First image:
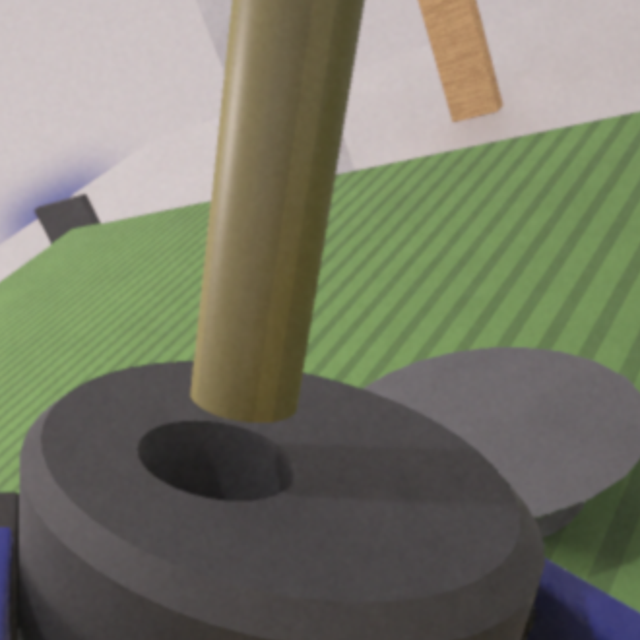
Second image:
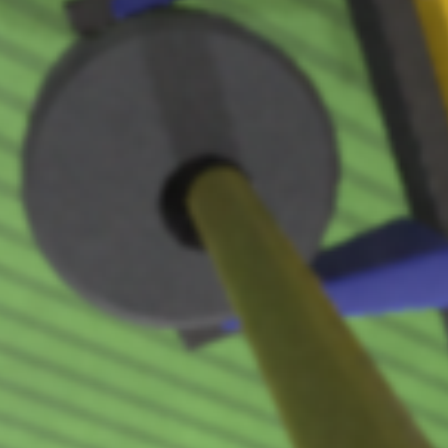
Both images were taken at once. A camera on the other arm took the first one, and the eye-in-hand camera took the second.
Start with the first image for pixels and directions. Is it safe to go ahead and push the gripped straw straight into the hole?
Yes. It's lined up and straight, so slide it straight in.
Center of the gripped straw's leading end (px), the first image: x=243, y=399
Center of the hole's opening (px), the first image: x=214, y=456
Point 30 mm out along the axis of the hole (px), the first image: x=251, y=150
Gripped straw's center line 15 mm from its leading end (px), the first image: x=263, y=243
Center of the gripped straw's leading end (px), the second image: x=221, y=199
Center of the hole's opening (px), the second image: x=208, y=203
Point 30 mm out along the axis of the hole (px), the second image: x=228, y=244
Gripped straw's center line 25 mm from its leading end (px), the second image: x=240, y=233
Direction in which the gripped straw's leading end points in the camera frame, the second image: [0.02, -0.24, 0.97]
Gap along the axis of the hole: 7 mm
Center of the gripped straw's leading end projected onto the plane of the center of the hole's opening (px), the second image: x=217, y=191
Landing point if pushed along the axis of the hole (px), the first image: x=233, y=466
